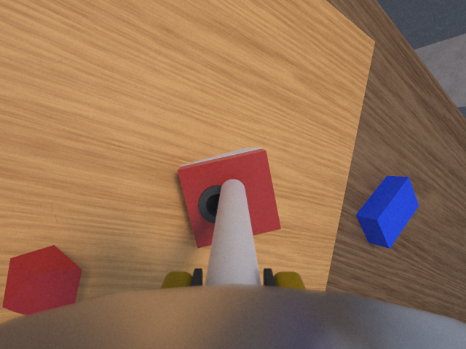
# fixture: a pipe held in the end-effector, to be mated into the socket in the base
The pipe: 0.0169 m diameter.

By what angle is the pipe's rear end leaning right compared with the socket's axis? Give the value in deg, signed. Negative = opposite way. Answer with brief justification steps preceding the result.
Tip at (233, 190)
50 mm back along its center line: (233, 216)
If it were straight, that would be at (240, 213)
The difference has a component of 7.1 px left
At about 1.93 px/mm, that's 7.1 / 1.93 = 3.7 mm
Its rear end leans asin(3.7 / 50) = 4° that way, so its tip points right
So: -4
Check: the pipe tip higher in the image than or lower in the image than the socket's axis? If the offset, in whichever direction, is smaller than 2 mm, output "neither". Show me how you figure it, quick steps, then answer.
Tip at (233, 190), socket at (217, 205)
Gap along the axis ≈ 7.8 mm
Pushed straight in, it lands at (232, 188)
Its miss has a component of 16.7 px toward the top of the picture
Scale that way ≈ 1.33 px/mm
Offset = 16.7 / 1.33 = 12.6 mm
So: higher
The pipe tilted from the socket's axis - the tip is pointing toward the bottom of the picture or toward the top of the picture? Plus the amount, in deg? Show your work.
Tip at (233, 190)
50 mm back along its center line: (233, 216)
If it were straight, that would be at (240, 213)
The difference has a component of 2.5 px toward the bottom of the picture
At about 1.85 px/mm, that's 2.5 / 1.85 = 1.4 mm
Its rear end leans asin(1.4 / 50) = 2° that way, so its tip points toward the top of the picture
So: 2 degrees up
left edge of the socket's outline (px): (206, 205)
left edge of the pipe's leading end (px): (220, 190)
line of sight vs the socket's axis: 17 degrees
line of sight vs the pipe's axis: 15 degrees
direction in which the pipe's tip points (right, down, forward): [0.00, -0.20, 0.98]
